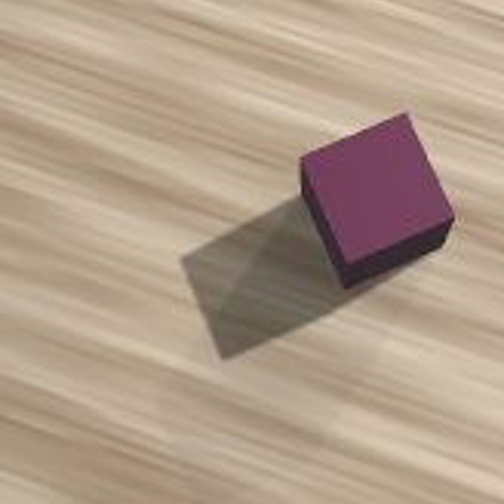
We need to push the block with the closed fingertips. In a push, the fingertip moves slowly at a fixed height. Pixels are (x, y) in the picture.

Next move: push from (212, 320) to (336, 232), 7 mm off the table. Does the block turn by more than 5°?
No.
